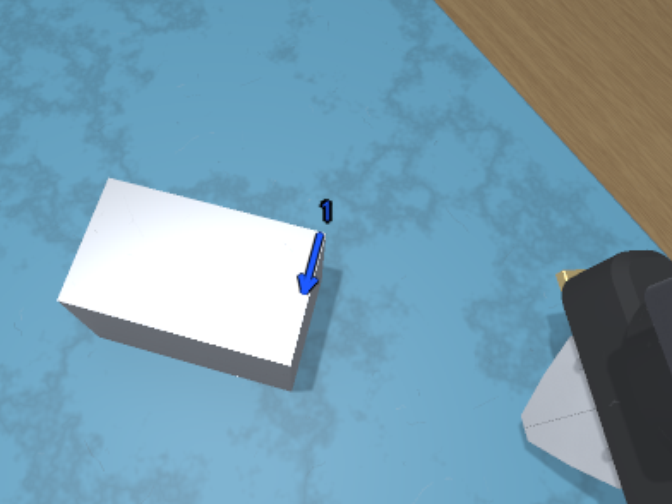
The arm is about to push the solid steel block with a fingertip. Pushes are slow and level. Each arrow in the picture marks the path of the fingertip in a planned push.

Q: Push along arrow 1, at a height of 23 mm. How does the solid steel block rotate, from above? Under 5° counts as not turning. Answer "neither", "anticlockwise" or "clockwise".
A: clockwise
